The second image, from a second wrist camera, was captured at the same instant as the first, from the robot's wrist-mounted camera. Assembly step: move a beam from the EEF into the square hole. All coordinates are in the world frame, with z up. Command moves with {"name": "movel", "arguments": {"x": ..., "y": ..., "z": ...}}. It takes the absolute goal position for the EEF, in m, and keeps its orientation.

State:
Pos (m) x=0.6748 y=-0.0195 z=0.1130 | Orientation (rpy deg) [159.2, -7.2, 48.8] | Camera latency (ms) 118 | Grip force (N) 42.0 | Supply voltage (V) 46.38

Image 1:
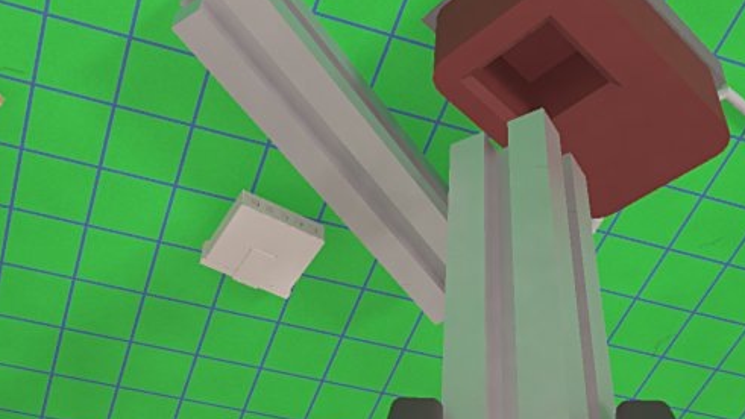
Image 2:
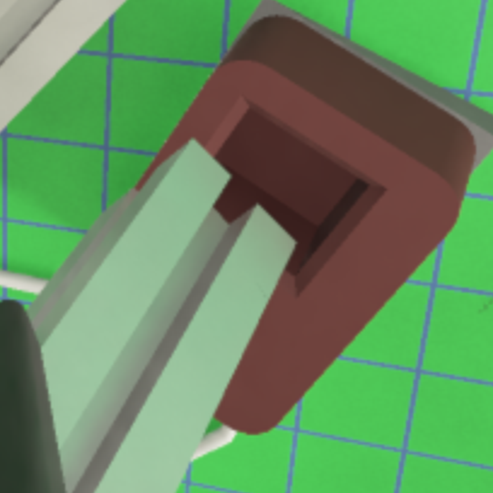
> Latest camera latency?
118 ms
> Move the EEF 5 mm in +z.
{"name": "movel", "arguments": {"x": 0.6748, "y": -0.0195, "z": 0.1180}}
